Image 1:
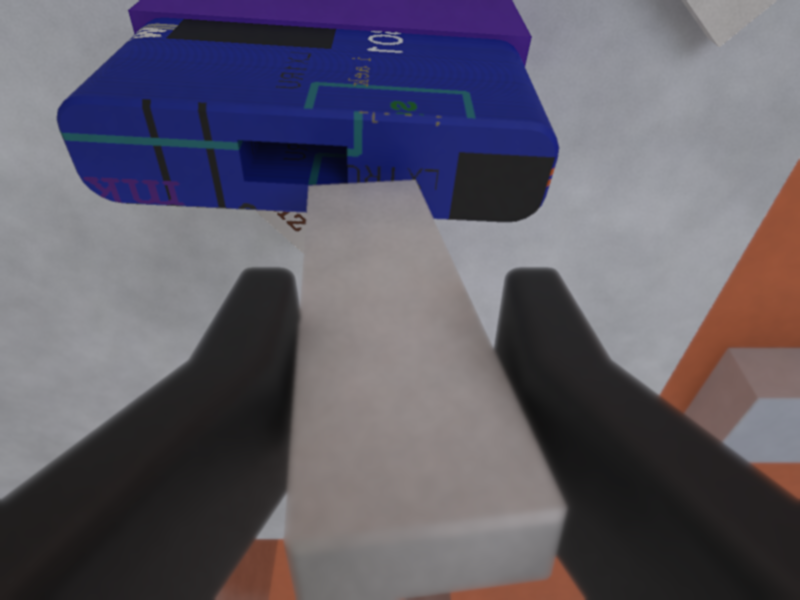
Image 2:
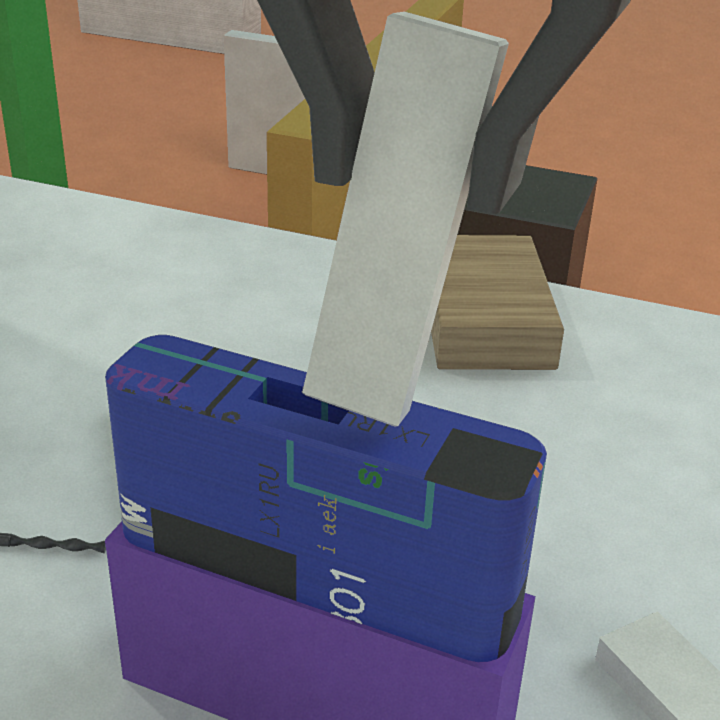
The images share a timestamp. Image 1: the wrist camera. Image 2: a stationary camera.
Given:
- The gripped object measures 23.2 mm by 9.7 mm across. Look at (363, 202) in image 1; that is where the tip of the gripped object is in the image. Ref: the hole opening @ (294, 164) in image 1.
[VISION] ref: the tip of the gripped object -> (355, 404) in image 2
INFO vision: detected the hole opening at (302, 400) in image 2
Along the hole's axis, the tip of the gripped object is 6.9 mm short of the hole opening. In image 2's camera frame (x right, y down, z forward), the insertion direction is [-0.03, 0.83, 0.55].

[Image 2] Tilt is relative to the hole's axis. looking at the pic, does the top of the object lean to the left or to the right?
right
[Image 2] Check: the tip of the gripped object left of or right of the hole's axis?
right
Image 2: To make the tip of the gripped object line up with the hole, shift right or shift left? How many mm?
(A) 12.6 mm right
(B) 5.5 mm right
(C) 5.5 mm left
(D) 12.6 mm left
D
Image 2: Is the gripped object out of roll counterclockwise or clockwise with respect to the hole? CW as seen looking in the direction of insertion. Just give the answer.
counterclockwise
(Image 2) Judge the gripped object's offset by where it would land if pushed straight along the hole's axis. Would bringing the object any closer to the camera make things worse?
Yes
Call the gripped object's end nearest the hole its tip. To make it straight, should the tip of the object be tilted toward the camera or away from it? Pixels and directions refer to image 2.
The tip should be tilted 10° away from the camera.
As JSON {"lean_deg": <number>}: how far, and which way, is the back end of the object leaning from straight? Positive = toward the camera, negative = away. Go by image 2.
{"lean_deg": -10}
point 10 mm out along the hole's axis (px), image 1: (287, 188)
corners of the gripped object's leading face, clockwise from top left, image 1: (312, 187), (411, 182), (411, 217), (316, 223)
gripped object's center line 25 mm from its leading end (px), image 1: (372, 252)
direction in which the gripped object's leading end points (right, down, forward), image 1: [-0.12, -0.52, 0.85]
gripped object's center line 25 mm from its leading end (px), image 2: (380, 304)
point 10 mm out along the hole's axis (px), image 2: (302, 365)
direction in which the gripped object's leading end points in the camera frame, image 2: [-0.22, 0.89, 0.39]
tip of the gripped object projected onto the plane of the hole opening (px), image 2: (354, 428)
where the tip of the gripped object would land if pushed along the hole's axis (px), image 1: (364, 186)
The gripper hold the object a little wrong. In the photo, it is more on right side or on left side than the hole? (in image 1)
Right side
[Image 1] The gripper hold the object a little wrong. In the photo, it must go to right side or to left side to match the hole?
Left side
